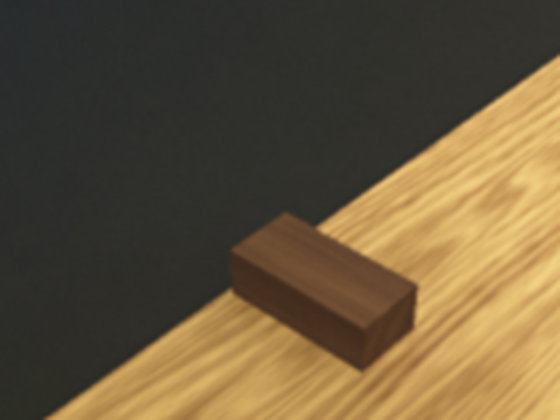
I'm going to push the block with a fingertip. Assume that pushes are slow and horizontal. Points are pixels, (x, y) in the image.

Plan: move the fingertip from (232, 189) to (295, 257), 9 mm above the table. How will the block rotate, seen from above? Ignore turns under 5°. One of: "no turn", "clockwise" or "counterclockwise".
no turn
